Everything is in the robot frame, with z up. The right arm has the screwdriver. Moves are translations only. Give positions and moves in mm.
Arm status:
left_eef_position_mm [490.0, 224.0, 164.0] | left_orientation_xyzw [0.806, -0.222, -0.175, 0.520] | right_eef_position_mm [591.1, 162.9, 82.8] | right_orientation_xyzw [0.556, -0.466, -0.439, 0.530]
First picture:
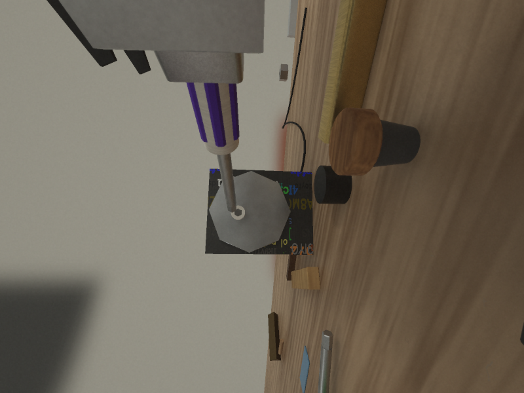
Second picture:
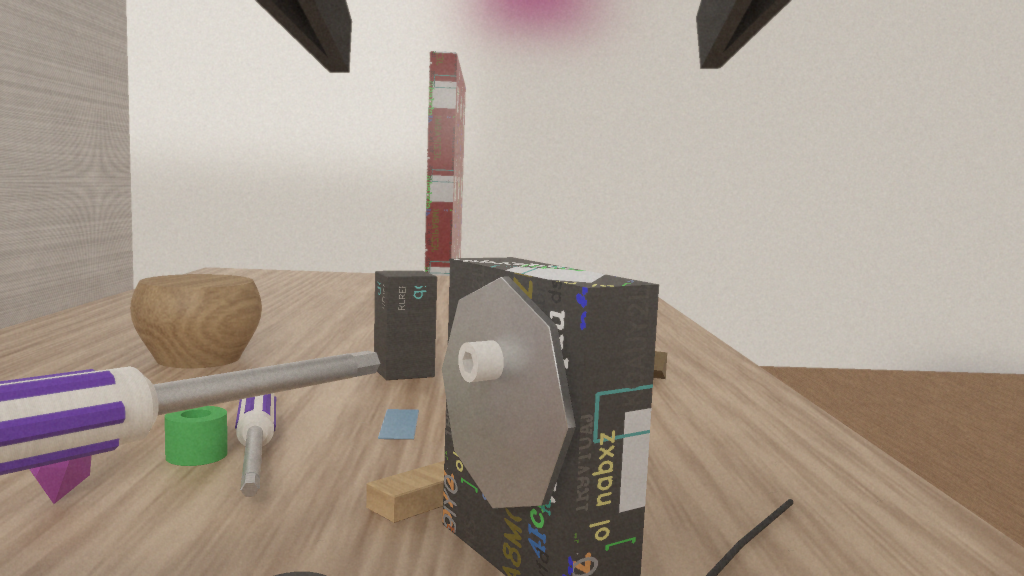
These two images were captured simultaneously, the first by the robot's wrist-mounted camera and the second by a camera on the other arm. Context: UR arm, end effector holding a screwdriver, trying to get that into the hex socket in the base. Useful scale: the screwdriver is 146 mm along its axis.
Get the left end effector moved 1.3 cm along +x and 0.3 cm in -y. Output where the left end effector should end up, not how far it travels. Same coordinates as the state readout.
[503.0, 221.0, 164.0]
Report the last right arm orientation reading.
[0.556, -0.466, -0.439, 0.530]
